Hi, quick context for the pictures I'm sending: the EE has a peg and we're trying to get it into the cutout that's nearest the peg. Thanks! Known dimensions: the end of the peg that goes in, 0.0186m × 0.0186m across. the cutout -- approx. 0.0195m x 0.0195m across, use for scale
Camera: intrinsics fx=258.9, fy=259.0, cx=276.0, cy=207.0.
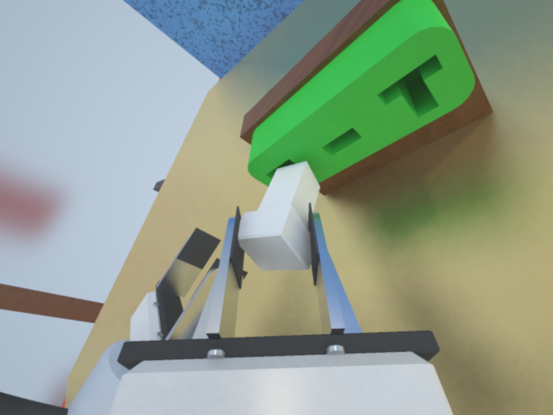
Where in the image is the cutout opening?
[288, 175]

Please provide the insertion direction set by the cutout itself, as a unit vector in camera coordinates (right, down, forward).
[0.06, -0.83, 0.55]

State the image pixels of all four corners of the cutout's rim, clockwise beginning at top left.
[265, 174], [288, 159], [312, 176], [288, 189]

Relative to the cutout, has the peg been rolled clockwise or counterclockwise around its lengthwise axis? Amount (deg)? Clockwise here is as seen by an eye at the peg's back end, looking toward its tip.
16° clockwise

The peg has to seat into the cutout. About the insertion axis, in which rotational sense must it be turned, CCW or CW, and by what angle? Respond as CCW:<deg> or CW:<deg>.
CCW:16

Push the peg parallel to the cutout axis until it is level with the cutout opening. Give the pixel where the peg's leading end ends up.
[298, 169]

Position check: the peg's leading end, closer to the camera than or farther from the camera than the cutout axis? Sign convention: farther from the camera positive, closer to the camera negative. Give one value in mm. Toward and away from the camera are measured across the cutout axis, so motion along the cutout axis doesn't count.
-5.2

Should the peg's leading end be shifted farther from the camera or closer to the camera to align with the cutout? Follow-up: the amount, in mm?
5.2 mm farther

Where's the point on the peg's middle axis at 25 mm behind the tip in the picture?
[286, 210]

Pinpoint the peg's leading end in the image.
[298, 178]

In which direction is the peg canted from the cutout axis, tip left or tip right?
right

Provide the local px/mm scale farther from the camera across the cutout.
1.1

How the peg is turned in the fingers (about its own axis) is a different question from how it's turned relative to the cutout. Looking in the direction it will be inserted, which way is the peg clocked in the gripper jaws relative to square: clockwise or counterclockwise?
Counterclockwise

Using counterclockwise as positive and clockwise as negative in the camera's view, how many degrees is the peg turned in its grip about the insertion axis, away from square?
+27°

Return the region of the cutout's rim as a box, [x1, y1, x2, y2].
[265, 159, 312, 189]

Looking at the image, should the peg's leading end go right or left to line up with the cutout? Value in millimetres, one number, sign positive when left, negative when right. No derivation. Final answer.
5.7

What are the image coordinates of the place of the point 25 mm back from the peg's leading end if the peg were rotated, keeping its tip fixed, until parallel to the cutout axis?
[297, 215]

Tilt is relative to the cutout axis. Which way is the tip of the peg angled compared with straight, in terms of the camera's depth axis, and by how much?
Away from the camera, 9°

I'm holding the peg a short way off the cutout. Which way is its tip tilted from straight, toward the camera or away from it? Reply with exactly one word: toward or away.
away

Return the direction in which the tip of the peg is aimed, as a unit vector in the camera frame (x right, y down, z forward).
[0.29, -0.71, 0.64]

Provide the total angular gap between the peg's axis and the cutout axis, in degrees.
16
